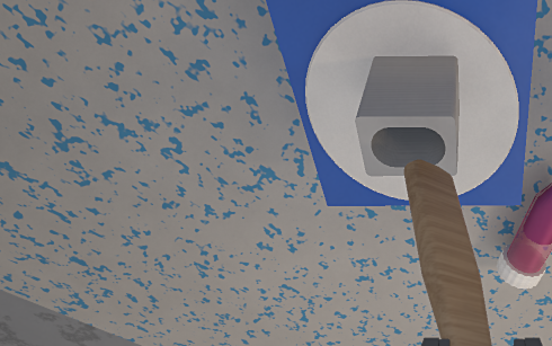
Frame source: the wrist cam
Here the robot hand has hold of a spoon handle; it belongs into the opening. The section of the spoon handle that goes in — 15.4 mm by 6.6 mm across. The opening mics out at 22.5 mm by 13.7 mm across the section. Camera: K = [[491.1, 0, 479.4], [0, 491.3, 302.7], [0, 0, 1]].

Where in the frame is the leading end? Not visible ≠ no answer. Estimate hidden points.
(427, 168)

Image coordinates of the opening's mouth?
(408, 147)

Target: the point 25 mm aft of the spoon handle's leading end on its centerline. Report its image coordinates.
(439, 222)

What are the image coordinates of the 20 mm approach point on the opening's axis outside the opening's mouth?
(402, 188)

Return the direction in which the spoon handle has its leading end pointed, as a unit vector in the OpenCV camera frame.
[-0.20, -0.75, 0.63]

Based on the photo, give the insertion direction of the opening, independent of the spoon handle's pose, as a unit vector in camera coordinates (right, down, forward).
[-0.01, -0.77, 0.64]

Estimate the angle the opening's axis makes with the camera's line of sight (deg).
33

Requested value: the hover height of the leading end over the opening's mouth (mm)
8.0

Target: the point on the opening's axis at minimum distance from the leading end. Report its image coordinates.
(406, 163)

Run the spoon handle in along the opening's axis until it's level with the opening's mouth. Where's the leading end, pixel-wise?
(428, 152)

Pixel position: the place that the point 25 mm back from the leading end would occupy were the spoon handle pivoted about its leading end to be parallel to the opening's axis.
(421, 224)

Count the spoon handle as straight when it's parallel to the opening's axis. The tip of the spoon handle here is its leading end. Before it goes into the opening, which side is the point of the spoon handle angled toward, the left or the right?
It's angled toward the left.

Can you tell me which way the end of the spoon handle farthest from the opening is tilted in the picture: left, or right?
Right

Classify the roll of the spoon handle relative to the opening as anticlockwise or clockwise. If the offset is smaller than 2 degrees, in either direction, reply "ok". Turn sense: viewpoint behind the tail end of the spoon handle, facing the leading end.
Clockwise

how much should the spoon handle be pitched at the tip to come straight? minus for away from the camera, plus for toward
+3°

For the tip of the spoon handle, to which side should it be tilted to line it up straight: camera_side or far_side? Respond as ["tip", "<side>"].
["tip", "camera_side"]

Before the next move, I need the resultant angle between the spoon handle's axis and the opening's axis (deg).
11
